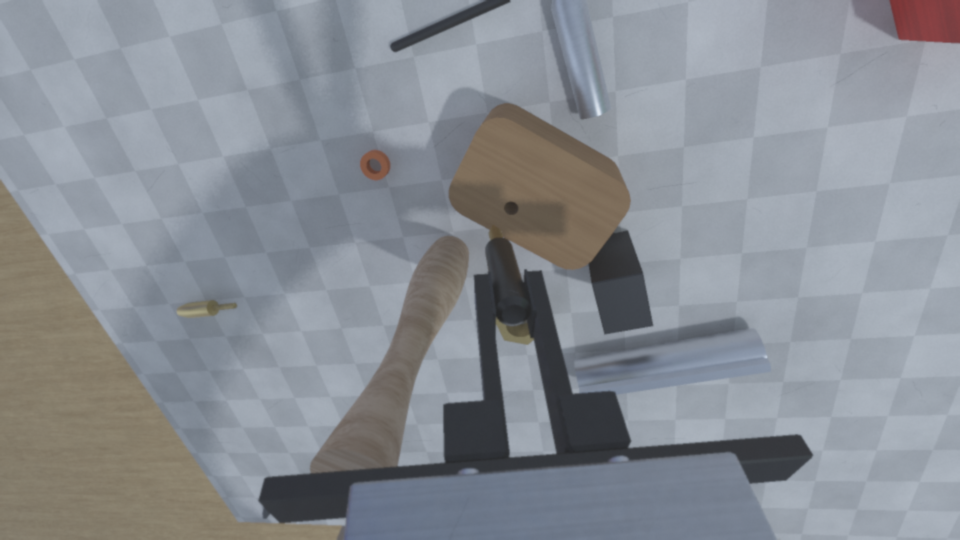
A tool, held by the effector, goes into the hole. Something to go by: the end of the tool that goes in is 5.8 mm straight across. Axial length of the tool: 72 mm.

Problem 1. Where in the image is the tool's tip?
(493, 225)
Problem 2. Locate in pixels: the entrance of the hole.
(511, 208)
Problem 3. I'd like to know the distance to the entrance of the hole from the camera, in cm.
20.7 cm
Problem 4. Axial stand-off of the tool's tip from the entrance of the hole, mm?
4.7 mm
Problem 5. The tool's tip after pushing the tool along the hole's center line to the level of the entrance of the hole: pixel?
(494, 221)
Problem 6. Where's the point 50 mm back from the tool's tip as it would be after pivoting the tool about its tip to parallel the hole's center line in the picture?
(477, 280)
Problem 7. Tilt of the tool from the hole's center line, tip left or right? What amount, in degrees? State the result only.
Left, 12 degrees
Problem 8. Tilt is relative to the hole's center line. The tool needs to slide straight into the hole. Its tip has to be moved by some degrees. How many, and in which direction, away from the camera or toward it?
3 degrees, toward the camera.
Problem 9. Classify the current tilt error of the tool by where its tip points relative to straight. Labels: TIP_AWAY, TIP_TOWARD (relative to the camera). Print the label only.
TIP_AWAY
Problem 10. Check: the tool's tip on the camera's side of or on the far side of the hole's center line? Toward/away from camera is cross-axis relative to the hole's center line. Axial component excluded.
Far side
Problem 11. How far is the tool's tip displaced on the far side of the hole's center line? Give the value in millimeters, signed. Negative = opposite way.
+8.5
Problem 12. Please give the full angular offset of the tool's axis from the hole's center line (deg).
12 degrees
